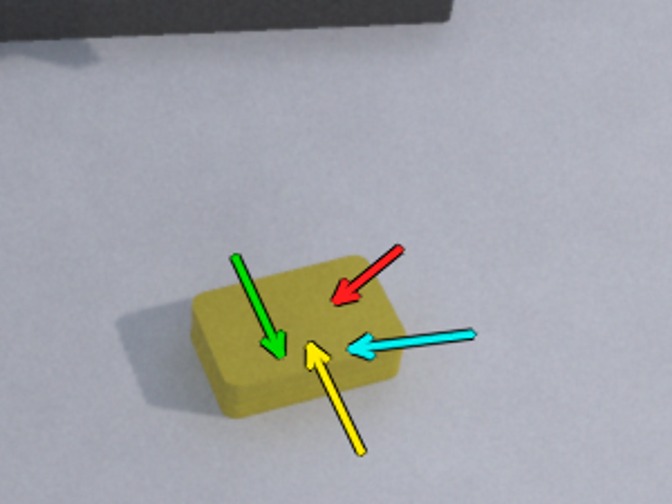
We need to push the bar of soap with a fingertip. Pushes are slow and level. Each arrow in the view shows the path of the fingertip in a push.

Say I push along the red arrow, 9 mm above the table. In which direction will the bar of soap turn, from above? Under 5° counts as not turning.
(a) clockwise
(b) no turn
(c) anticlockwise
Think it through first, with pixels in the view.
The push goes from (399, 249) to (336, 300).
In the view, it goes mostly left.
The center of mass is at (296, 335). Projected to the push's height, it's at (295, 339).
The push's line passes through the center of mass.
Pushing left, through the center of mass, slides it with almost no turn.
Answer: b
